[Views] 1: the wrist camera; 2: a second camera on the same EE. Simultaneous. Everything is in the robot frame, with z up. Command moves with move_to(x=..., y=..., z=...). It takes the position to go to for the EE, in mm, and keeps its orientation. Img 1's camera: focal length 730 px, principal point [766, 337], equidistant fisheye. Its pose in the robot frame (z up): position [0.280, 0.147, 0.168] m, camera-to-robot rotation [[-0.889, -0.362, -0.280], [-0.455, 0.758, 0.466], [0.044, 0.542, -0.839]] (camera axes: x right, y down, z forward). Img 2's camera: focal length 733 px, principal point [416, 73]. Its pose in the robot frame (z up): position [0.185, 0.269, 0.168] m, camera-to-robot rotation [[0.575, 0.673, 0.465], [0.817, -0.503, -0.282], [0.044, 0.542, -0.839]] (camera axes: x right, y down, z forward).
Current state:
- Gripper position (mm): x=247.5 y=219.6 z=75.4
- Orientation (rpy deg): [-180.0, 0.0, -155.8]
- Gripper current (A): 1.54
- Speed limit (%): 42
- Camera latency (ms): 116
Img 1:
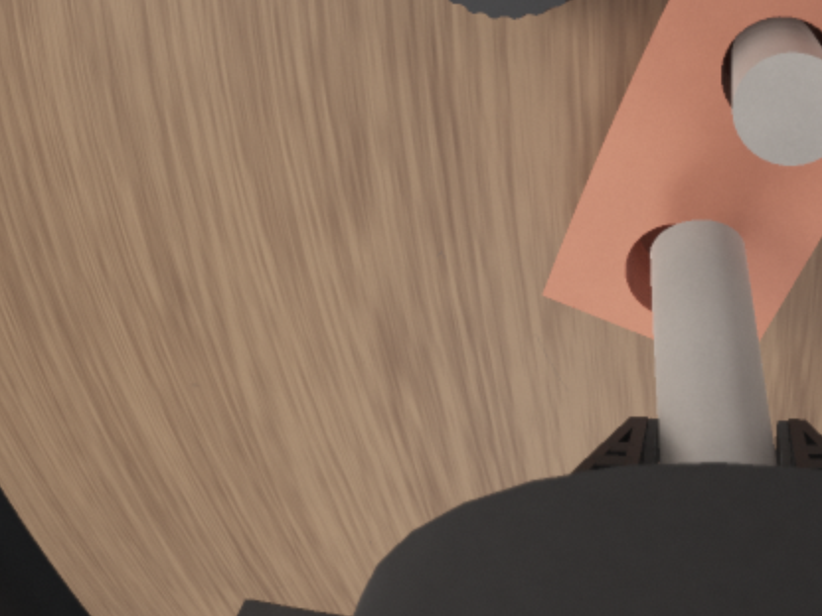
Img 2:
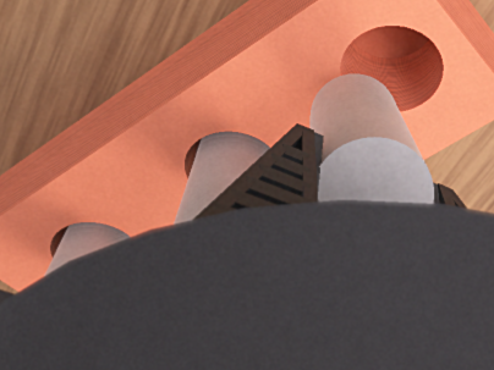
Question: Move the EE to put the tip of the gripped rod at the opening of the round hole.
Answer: move_to(x=247.8, y=230.0, z=66.3)
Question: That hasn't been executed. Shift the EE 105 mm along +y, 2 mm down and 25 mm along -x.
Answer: move_to(x=222.5, y=324.6, z=73.4)
